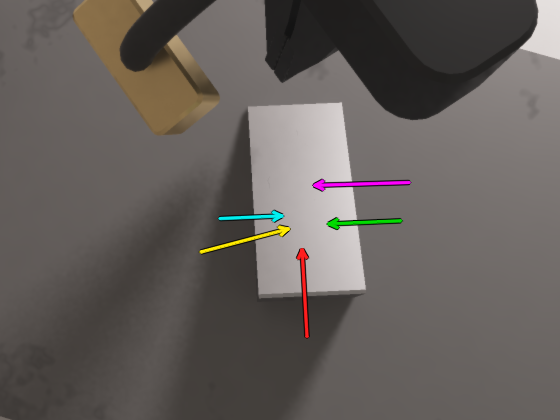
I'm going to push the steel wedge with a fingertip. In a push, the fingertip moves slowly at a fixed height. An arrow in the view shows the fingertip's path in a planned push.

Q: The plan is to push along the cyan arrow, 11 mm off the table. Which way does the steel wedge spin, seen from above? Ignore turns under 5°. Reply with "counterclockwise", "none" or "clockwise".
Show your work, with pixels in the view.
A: The push goes from (220, 218) to (281, 215).
In the view, it goes mostly right.
The center of mass is at (303, 226).
The push's line passes above the center of mass.
Pushing right, above the center of mass, turns it clockwise.
Answer: clockwise
